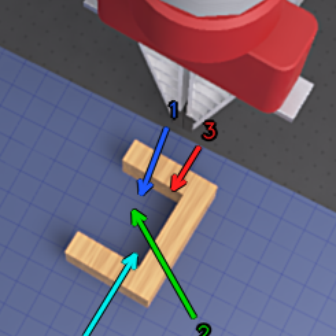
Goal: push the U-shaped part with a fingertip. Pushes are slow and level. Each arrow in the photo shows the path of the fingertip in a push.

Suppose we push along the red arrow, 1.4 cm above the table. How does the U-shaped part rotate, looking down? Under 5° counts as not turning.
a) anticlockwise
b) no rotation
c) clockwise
b
